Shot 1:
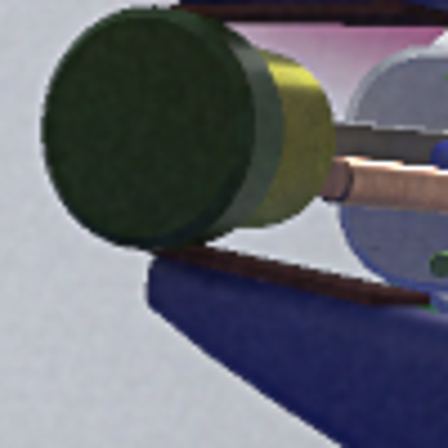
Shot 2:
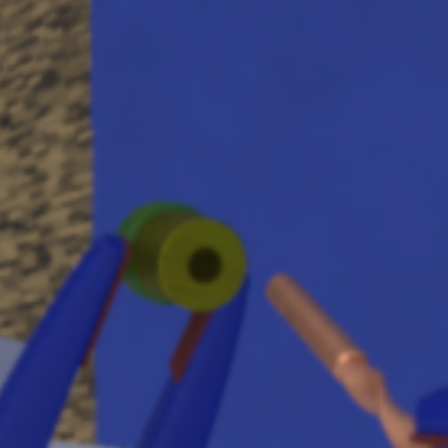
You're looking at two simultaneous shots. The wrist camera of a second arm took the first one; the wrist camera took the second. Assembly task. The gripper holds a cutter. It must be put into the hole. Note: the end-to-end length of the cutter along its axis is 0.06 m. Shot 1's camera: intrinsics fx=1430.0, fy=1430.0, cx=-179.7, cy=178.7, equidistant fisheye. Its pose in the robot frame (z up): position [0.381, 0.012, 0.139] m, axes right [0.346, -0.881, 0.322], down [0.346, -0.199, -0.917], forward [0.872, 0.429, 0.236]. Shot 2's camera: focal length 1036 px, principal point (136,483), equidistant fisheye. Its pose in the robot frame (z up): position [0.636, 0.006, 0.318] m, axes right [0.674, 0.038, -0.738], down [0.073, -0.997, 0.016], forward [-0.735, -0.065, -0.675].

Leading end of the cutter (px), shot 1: (331,179)
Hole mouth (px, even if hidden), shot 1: (255,139)
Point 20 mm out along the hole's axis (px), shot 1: (327,147)
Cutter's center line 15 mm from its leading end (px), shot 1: (403,187)
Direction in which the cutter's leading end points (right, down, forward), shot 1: [-0.83, -0.06, -0.56]
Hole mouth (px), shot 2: (204,265)
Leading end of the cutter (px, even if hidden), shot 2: (280,288)
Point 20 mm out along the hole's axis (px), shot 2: (252,282)
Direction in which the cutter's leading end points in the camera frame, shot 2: [-0.27, -0.56, 0.78]
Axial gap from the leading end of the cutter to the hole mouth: 23.0 mm
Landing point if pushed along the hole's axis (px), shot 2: (222,267)
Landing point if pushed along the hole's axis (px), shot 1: (248,175)

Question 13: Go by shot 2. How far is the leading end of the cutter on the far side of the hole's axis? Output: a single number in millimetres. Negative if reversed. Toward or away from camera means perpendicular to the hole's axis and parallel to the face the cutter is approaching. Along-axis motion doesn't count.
3.4

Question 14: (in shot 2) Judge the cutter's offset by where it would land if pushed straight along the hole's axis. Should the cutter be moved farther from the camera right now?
No

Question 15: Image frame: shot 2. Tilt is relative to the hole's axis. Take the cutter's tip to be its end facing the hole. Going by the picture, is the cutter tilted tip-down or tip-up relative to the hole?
tip-up
